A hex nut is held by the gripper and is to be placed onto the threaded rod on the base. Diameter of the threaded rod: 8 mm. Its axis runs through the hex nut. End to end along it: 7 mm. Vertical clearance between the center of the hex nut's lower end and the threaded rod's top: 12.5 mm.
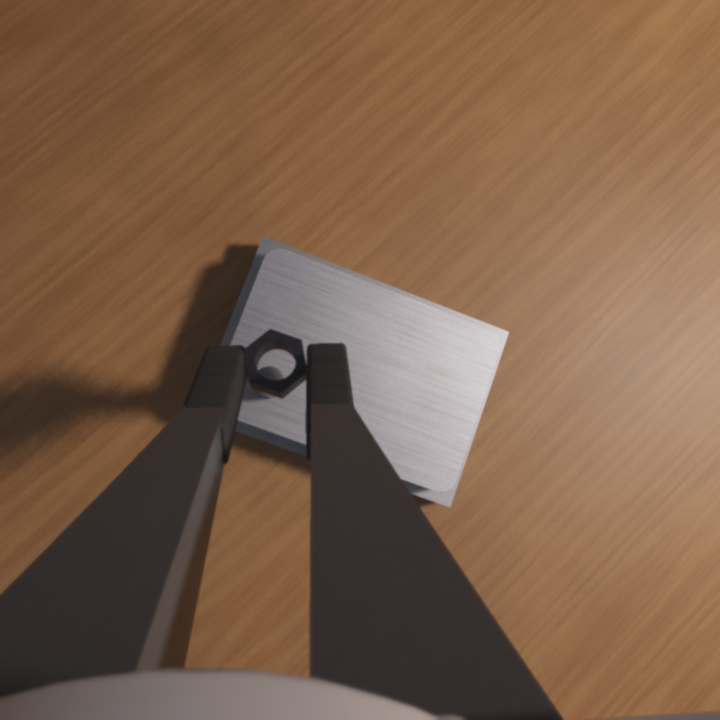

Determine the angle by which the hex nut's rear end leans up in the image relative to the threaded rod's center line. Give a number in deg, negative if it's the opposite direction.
10.1
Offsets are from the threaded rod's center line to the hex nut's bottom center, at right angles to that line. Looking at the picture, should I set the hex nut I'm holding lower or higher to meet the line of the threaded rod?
lower
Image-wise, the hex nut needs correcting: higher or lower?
Lower
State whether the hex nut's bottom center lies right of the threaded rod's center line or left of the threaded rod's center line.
right
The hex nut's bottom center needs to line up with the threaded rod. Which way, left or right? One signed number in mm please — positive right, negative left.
-2
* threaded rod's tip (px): (268, 381)
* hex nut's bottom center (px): (277, 367)
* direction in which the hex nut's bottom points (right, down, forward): [-0.07, 0.25, 0.97]
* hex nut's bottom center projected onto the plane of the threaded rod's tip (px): (276, 371)
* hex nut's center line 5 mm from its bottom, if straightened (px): (277, 366)
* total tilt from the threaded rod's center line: 10.9 deg
